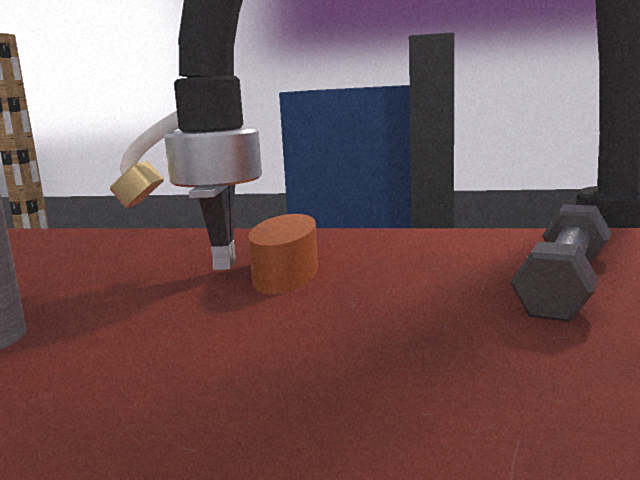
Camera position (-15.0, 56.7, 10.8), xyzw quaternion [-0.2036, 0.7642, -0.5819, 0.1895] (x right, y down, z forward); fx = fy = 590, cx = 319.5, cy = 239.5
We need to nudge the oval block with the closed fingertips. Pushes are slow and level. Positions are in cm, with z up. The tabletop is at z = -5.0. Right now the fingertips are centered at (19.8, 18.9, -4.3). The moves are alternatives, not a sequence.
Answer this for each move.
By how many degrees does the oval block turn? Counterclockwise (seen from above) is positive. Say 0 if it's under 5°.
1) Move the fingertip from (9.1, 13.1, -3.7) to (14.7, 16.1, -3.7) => 0
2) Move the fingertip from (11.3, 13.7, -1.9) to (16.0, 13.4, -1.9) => 30
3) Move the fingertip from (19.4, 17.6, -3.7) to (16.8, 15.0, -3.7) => -17
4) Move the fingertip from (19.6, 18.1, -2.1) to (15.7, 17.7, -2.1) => 11
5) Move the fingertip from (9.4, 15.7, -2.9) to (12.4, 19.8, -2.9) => -23
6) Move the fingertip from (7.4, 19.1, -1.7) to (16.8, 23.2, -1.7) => -34
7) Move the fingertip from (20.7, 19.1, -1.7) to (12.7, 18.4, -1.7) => 40
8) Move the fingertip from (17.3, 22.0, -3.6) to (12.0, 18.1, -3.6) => 41
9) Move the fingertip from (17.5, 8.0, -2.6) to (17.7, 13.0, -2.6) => 14
